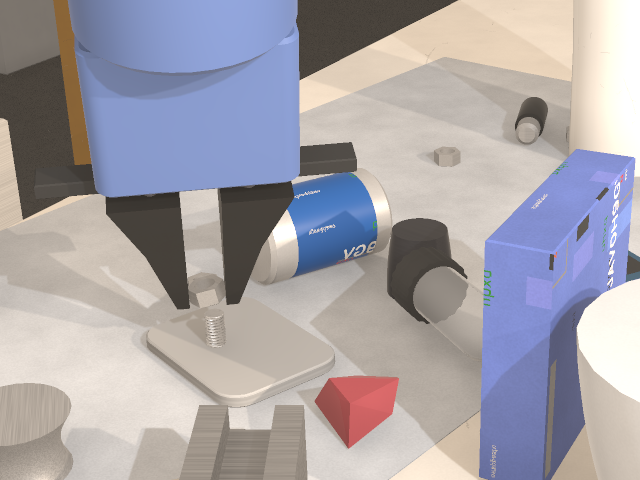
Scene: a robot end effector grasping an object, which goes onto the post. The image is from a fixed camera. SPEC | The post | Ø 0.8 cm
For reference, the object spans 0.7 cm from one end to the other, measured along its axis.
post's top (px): x=214, y=313
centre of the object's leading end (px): x=209, y=298
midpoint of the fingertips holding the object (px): x=207, y=300
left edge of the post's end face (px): x=204, y=313
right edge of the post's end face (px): x=223, y=312
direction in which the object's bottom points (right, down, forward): [0.23, 0.87, 0.43]
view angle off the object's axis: 63°
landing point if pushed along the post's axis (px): x=210, y=314

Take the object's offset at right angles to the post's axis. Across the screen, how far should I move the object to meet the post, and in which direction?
1.4 mm to the right

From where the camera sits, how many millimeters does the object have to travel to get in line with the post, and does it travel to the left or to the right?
1.4 mm, to the right

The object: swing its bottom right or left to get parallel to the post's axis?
left
